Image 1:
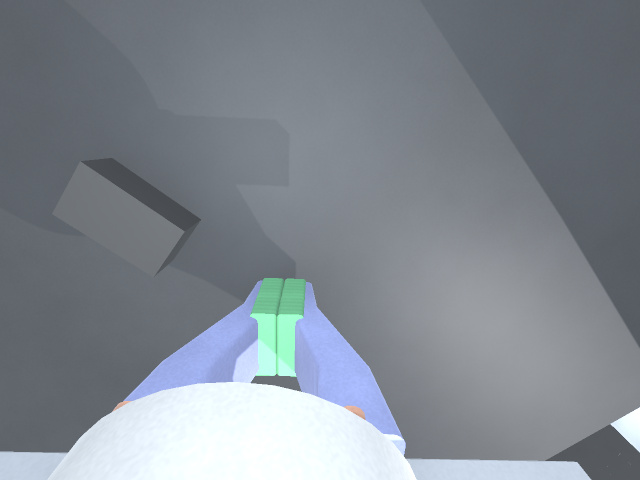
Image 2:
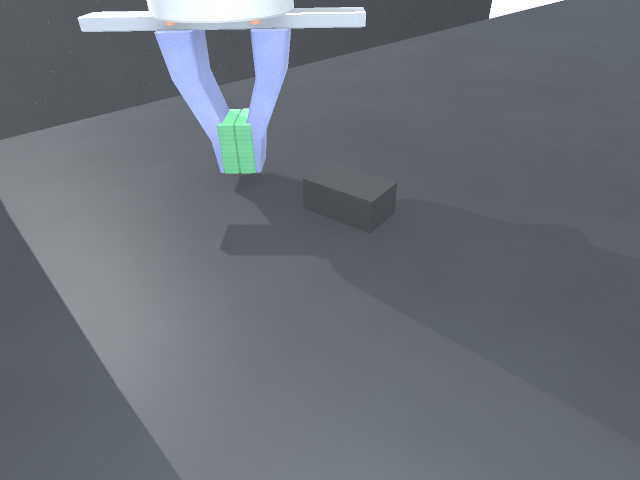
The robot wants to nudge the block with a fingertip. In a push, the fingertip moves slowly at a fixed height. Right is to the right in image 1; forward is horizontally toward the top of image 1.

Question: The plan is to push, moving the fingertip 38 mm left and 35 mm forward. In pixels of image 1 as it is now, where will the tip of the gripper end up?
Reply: (176, 221)

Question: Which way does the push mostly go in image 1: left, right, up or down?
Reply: left

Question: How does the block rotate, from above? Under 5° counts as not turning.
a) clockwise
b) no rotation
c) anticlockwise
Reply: c

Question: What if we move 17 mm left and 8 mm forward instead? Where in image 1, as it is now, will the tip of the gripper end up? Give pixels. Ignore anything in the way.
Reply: (240, 287)
